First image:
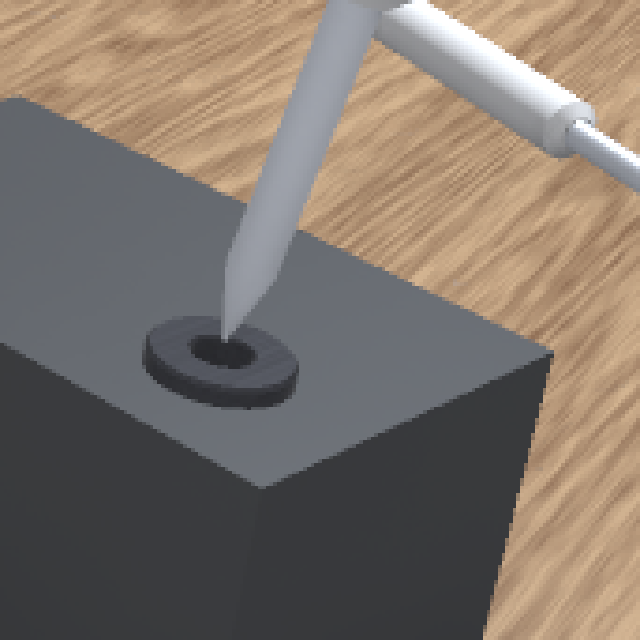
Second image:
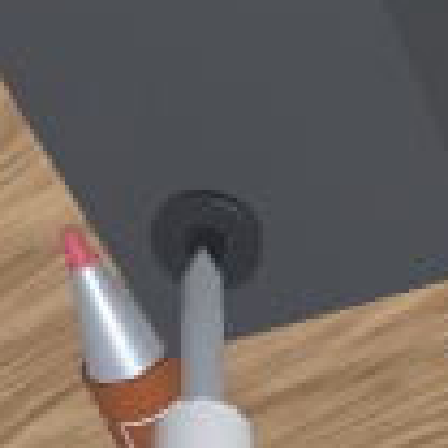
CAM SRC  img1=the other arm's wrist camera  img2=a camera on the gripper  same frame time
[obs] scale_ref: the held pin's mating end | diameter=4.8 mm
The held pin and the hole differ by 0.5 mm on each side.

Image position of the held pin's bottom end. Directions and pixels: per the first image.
[223, 338]
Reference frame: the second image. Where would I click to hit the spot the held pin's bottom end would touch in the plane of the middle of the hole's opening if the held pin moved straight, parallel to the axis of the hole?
[204, 245]
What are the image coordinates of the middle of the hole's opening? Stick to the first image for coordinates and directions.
[222, 351]
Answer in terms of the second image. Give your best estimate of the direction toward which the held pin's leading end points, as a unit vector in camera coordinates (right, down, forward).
[0.00, -0.63, 0.77]
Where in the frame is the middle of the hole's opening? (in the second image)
[204, 247]
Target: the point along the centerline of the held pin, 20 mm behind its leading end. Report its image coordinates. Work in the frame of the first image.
[300, 144]
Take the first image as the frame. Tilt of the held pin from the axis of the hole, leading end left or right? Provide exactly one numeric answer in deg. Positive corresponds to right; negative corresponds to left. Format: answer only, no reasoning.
-10
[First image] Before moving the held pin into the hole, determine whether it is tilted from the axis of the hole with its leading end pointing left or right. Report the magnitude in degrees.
10° left
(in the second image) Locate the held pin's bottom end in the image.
[202, 250]
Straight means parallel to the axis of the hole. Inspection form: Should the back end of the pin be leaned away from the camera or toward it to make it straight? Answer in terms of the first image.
The back end should be leaned 9° toward the camera.
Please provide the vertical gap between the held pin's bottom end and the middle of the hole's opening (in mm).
1.2
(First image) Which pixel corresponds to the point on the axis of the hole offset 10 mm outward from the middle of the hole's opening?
[241, 255]
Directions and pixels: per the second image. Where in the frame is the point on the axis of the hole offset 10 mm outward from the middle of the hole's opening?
[186, 292]
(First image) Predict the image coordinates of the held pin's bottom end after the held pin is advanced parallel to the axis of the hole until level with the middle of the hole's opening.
[221, 349]
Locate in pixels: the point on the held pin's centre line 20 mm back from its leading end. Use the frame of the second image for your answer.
[202, 344]
